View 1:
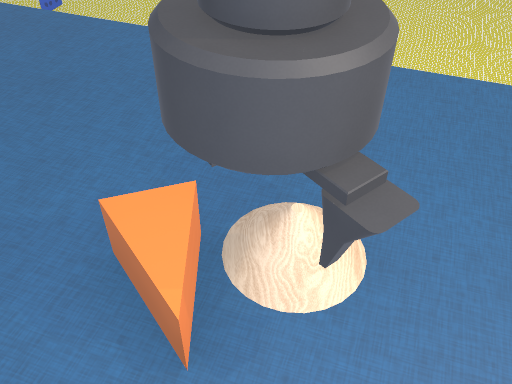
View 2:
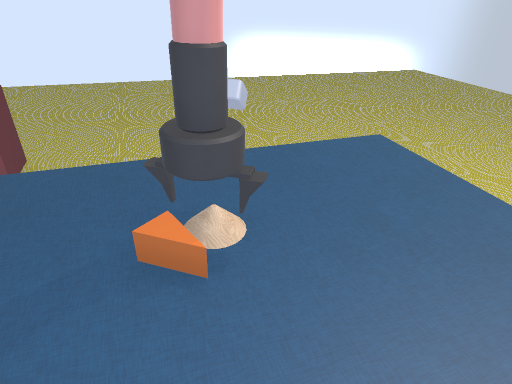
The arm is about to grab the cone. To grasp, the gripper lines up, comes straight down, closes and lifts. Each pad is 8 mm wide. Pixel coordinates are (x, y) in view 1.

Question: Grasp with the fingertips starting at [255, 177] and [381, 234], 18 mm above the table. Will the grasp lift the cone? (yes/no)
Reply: no
